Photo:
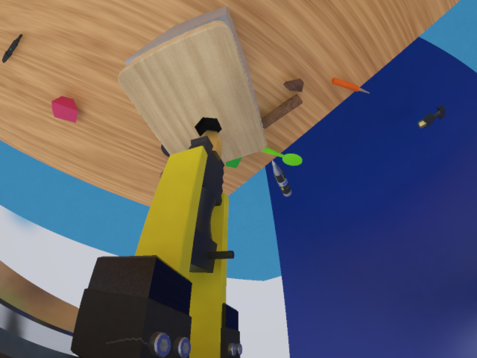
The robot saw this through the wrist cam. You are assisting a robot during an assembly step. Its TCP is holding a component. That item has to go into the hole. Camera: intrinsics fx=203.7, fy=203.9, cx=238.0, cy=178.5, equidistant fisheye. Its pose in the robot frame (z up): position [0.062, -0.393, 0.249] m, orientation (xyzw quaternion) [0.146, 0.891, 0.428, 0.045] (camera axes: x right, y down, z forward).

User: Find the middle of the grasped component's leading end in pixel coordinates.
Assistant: (211,136)
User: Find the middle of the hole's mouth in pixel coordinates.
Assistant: (208,127)
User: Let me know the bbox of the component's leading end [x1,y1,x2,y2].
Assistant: [202, 130, 219, 142]
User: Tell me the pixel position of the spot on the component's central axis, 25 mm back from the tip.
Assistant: (206,171)
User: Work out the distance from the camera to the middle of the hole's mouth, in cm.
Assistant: 11.8 cm
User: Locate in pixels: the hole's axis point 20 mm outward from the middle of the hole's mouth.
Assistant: (209,150)
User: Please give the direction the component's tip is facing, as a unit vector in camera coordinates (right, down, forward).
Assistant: [0.01, -0.82, 0.58]
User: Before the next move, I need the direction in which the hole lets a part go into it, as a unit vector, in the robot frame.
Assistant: [0.09, 0.00, -1.00]
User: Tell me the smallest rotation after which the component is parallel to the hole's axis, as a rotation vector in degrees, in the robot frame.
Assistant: [3, -10, 0]
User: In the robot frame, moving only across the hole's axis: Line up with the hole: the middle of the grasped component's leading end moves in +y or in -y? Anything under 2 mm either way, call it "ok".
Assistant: -y
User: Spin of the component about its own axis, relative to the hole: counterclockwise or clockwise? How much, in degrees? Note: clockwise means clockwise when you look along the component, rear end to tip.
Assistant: 0.9° counterclockwise
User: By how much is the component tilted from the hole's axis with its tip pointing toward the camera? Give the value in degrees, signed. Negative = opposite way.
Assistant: 6.0
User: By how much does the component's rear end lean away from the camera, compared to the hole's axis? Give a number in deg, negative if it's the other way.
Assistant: 6.0
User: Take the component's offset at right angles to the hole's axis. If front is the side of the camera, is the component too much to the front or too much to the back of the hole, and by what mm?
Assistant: Too much to the back, 4.1 mm.
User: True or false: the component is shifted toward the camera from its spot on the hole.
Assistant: False
